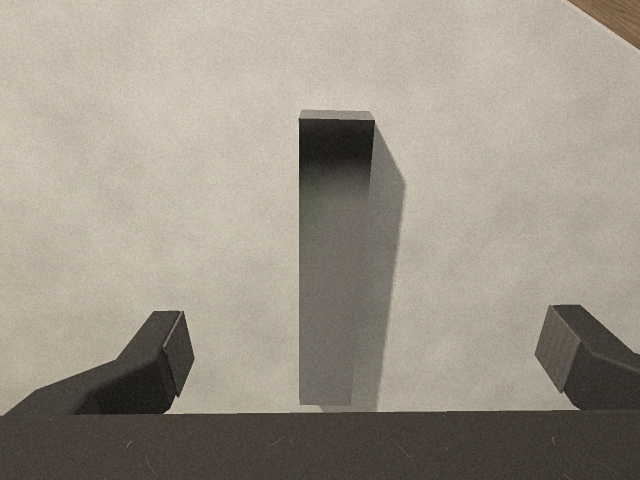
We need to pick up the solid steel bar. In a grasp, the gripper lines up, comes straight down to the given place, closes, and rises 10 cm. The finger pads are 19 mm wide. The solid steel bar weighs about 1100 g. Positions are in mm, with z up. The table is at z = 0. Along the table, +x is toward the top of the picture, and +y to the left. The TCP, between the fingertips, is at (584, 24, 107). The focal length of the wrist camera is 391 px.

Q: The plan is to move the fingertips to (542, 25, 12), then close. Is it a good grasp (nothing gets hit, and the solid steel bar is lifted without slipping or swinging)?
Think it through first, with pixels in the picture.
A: Open fingertips: (251, 280) and (437, 276)
Their height above the table: 12 mm
Way in: clear.
The fingers overlap it by 12 mm from their tips.
Width at the pads: 33 mm
Once gripped, the pads press on it head-on.
Weight: about 1100 g
Center of mass: (329, 278), 1 mm horizontally from the middle of where it's gripped
The pads can hold that.
Answer: Yes.
